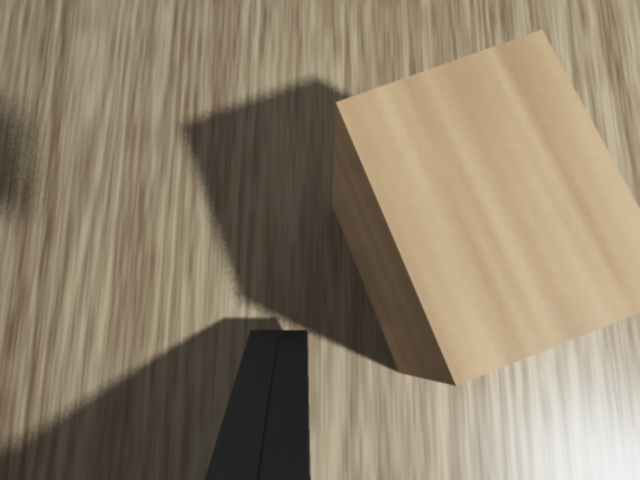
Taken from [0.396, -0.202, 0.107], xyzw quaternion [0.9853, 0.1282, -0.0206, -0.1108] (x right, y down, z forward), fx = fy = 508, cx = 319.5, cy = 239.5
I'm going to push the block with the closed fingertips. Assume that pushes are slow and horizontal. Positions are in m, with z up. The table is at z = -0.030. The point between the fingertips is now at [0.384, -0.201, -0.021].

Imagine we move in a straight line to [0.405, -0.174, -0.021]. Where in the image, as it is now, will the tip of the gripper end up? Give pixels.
[386, 255]

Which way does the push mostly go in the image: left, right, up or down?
right

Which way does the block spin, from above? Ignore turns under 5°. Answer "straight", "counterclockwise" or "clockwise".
clockwise
